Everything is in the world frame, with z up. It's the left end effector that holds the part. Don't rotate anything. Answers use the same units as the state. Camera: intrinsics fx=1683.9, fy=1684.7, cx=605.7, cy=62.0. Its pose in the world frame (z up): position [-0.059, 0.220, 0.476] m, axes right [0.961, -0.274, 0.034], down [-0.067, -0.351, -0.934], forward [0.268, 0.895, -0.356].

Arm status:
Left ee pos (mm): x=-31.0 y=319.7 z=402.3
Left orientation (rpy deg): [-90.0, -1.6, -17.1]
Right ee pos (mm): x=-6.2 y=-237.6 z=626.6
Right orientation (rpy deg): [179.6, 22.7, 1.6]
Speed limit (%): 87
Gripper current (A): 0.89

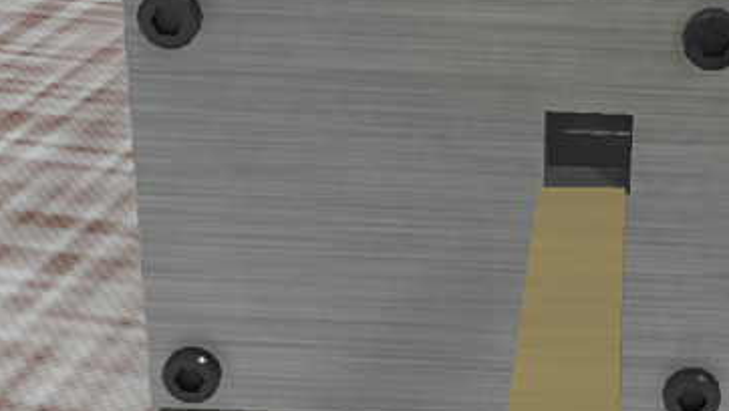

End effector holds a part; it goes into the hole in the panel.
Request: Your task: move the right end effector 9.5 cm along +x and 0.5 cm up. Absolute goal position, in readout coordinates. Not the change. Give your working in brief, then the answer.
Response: Now at x=-6.2 y=-237.6 z=626.6
Move by x=95.0 y=0.0 z=5.0
x: -6.2 + 95.0 = 88.8
y: -237.6 + 0.0 = -237.6
z: 626.6 + 5.0 = 631.6
Final answer: x=88.8 y=-237.6 z=631.6
